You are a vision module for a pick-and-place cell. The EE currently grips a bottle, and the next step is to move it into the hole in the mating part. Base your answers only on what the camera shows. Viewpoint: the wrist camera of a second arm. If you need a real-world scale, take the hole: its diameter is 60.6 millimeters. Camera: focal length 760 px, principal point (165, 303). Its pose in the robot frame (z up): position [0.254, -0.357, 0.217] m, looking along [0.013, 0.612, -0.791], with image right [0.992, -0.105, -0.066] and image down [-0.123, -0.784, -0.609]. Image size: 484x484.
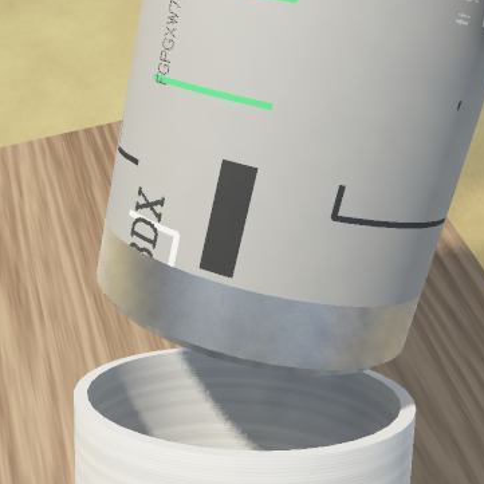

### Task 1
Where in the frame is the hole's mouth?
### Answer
(241, 390)

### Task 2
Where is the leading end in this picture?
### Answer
(247, 308)

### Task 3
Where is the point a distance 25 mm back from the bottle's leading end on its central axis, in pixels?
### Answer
(278, 181)

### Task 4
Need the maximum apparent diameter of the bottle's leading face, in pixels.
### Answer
291

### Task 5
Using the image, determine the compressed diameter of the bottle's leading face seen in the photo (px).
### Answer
96

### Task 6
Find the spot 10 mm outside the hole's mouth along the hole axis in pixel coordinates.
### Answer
(242, 341)

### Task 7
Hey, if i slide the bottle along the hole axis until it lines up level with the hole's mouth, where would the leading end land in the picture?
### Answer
(244, 390)

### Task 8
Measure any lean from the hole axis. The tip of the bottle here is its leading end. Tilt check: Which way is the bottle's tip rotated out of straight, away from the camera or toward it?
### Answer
The tip is rotated 7° away from the camera.

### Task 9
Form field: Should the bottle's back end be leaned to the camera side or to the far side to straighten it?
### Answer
The back end should be leaned 7° to the far side.

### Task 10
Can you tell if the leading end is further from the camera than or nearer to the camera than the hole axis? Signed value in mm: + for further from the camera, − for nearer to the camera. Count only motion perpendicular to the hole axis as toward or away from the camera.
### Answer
0

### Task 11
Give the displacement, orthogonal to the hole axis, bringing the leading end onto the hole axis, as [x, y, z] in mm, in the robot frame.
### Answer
[-0.6, 0.2, -0.1]

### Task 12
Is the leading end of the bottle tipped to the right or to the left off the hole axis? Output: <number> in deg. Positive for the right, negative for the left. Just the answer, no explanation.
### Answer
-11

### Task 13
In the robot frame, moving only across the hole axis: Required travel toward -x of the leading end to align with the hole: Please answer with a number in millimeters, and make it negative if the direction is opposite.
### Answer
1

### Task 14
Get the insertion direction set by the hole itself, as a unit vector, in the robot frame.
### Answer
[-0.13, -0.64, -0.76]

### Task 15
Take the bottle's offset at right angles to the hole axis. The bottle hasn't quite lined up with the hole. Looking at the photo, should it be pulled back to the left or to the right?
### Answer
It should be pulled back to the left.

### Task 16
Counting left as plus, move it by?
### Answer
1 mm
